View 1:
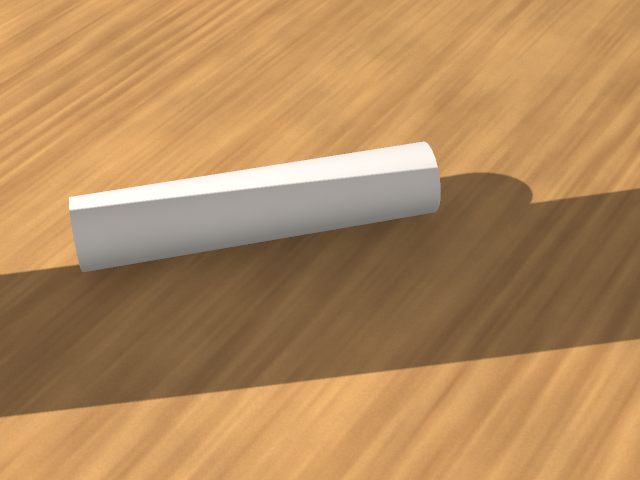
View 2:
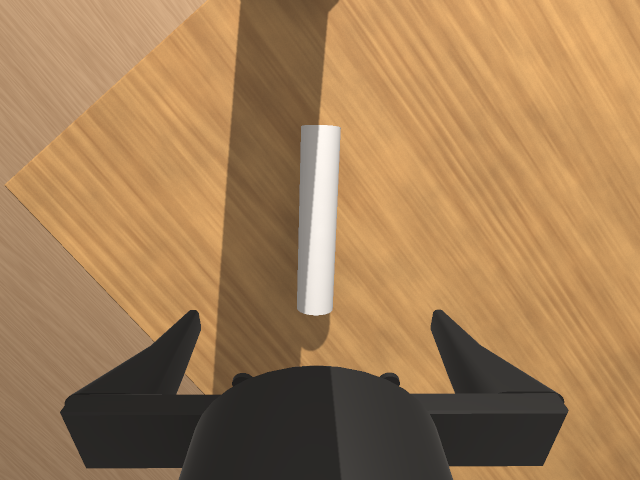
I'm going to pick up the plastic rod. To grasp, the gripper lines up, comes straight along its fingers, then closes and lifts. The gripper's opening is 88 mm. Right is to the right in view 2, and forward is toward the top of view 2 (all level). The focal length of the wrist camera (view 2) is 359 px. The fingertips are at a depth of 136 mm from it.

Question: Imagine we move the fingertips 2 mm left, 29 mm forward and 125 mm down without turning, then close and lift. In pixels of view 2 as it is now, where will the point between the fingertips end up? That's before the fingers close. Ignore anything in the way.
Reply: (313, 206)

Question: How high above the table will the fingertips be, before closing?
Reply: 33 mm

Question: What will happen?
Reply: The fingers miss it, and close on air.

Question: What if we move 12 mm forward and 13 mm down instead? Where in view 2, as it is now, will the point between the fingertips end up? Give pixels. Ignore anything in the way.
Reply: (315, 278)

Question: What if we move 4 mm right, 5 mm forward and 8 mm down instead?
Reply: (327, 298)

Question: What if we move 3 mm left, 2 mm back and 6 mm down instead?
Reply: (308, 318)

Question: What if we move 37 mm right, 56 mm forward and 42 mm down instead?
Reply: (395, 167)
